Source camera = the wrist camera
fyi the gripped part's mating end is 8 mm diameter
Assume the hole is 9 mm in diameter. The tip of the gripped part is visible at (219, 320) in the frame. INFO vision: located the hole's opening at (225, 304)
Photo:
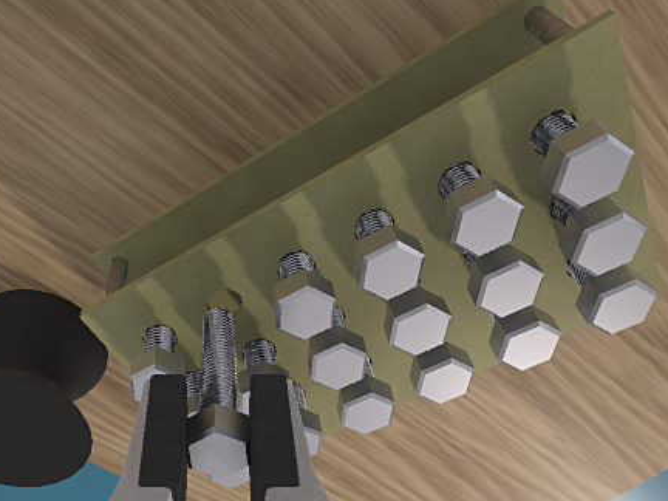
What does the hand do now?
Tilt the gripped part's tail end 3 degrees away from the viewer, pivoting on its leading end. Shift the gripped part 1.7 mm to the right and 2.6 mm toward the viewer. Then push it straight in.
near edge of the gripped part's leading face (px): (218, 307)
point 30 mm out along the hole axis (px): (229, 384)
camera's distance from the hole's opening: 17.0 cm
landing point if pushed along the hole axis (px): (218, 314)
